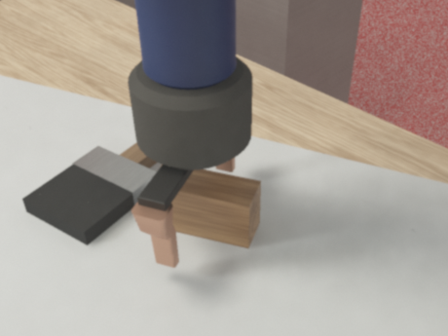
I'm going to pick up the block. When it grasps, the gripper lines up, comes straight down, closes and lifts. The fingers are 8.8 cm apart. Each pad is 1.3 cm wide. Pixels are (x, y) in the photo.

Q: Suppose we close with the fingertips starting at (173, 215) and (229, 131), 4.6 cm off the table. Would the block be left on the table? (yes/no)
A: yes
